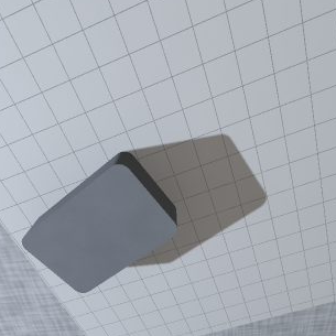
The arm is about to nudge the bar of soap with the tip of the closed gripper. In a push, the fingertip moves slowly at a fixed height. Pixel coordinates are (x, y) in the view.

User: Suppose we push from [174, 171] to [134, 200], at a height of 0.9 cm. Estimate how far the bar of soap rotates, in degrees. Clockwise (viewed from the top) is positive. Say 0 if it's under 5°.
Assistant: 0
